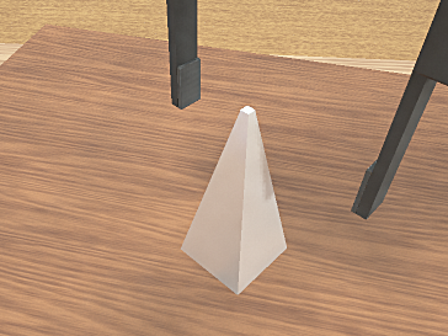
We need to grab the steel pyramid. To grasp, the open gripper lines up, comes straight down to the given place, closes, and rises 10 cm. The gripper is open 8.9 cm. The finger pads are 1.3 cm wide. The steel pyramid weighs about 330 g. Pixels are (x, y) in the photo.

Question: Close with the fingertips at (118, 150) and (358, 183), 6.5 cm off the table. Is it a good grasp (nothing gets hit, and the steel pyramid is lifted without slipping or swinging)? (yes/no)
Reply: no
